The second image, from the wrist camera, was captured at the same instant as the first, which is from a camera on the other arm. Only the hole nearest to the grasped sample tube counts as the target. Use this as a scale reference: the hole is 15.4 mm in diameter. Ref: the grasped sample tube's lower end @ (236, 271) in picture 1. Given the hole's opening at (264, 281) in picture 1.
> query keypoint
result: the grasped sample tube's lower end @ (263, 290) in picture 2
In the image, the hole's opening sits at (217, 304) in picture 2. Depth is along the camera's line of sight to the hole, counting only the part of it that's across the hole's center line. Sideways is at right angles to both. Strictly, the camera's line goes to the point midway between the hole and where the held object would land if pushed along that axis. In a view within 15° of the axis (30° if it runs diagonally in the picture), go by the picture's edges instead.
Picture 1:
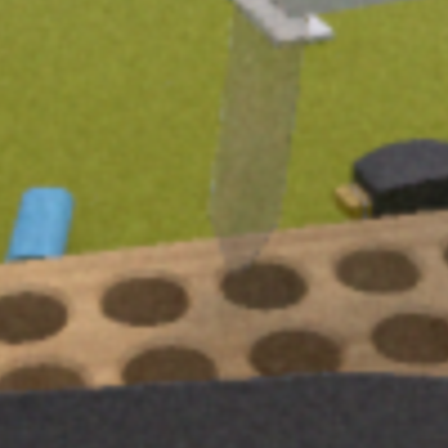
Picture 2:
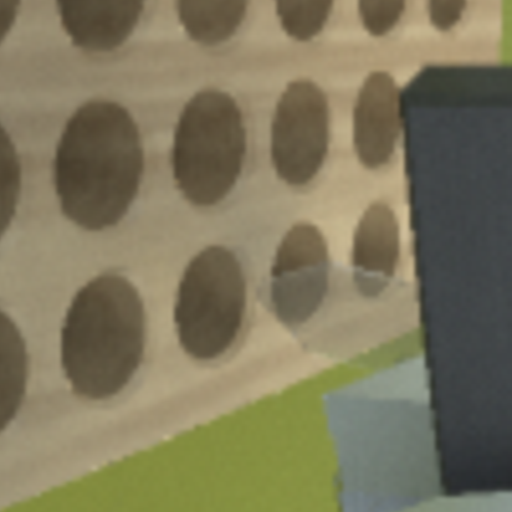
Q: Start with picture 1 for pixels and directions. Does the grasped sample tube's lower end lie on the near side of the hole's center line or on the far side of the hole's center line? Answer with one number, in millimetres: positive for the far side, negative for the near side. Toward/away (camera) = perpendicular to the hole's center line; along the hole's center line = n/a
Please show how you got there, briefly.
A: Picture 1: tip at (236, 271), hole at (264, 281)
Picture 2: tip at (263, 290), hole at (217, 304)
Let g be the gap along the axis, d the offset away from picture 1's camera, and s the offset to the right in picture 1
s ≈ -4.8 mm
In picture 1 it looks 1.4 mm out along the axis: 0.84 g + 0.55 d + 0.01 s = 1.4
In picture 2 it looks -3.2 mm across the axis (down is positive): 1.0 d + 0.08 s = -3.2
Solving: g = 3.6 mm, d = -2.8 mm
So: -2.8

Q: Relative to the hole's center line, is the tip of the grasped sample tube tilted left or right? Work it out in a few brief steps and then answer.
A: Tip at (236, 271)
30 mm back along its center line: (257, 112)
If it were straight, that would be at (240, 115)
The difference has a component of 16.6 px right
At about 6.13 px/mm, that's 16.6 / 6.13 = 2.7 mm
Its rear end leans asin(2.7 / 30) = 5° that way, so its tip points left
So: Left

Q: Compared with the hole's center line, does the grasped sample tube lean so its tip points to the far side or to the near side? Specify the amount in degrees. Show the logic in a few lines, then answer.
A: Tip at (236, 271)
30 mm back along its center line: (257, 112)
If it were straight, that would be at (240, 115)
The difference has a component of 4.5 px to the far side
At about 2.84 px/mm, that's 4.5 / 2.84 = 1.6 mm
Its rear end leans asin(1.6 / 30) = 3° that way, so its tip points to the near side
So: Near side, 3°

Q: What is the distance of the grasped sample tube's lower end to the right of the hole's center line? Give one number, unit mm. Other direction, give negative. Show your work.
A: Tip at (236, 271), hole at (264, 281)
Gap along the axis ≈ 3.6 mm
Pushed straight in, it lands at (235, 289)
Its miss has a component of 28.2 px left
Scale that way ≈ 5.82 px/mm
Offset = 28.2 / 5.82 = 4.8 mm
So: -4.8
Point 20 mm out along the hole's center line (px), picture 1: (267, 180)
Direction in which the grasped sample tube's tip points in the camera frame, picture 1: [-0.14, 0.93, 0.34]
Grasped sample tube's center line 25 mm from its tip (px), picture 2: (412, 332)
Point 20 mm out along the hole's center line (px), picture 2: (342, 332)
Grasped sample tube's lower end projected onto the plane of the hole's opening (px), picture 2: (242, 286)

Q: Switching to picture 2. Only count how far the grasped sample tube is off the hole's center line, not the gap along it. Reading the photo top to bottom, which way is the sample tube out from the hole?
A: Toward the top

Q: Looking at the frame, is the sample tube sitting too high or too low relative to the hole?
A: Too high
